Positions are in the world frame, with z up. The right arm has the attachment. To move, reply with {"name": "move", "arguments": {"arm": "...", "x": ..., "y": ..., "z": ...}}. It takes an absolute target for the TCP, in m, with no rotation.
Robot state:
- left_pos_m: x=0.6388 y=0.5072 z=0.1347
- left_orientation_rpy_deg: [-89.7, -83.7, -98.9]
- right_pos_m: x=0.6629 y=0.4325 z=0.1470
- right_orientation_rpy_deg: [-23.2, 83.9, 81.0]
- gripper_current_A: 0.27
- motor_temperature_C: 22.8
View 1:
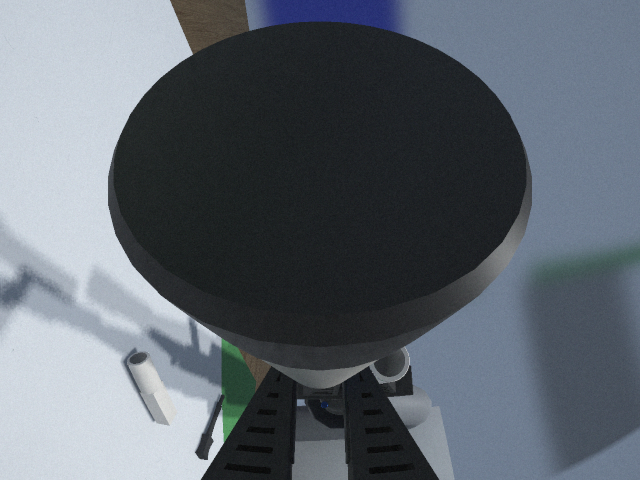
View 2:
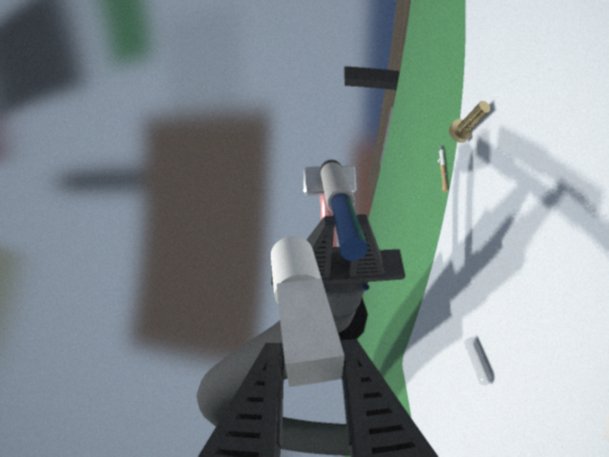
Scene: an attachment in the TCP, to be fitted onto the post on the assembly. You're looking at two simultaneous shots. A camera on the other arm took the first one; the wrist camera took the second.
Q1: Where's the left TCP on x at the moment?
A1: 0.6388 m
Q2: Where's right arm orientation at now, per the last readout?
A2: [-23.2, 83.9, 81.0]
